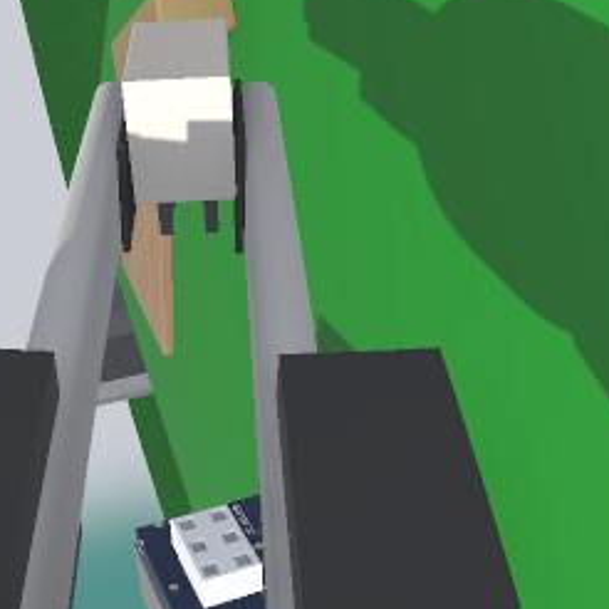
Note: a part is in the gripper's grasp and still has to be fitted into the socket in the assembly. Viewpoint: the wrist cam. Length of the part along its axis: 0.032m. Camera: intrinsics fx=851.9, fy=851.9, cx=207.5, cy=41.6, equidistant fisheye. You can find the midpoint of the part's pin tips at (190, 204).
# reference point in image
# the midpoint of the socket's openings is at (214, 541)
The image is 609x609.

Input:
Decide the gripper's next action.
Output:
Tilt the part's back end 8.7° away from the viewer, pivoting on its leading end. Turn it 20.5° anticlockwise, as seen from its back end. Move the part 0.8 mm to the right and 2.3 mm toward the viewer. Then guide it straight in.
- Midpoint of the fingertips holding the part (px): (185, 128)
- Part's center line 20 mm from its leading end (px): (182, 110)
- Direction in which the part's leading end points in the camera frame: [0.06, 0.92, 0.40]
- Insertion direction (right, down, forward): [0.04, 0.97, 0.25]
